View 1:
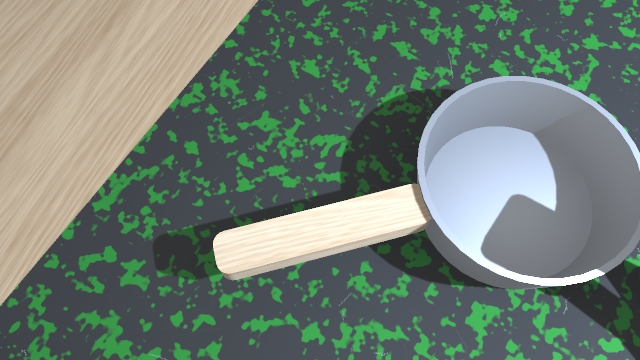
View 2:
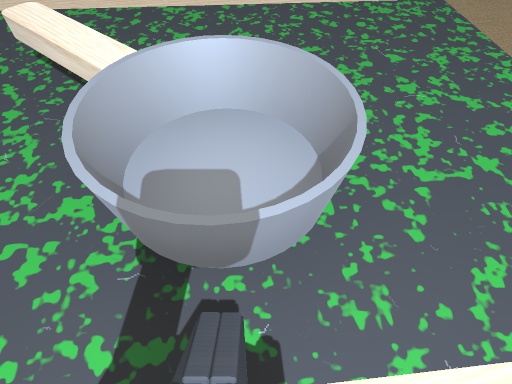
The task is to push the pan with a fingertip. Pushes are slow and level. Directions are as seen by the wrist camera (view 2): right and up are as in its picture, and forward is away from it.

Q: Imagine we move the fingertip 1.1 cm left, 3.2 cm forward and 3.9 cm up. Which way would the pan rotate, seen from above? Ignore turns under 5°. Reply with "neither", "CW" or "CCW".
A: neither
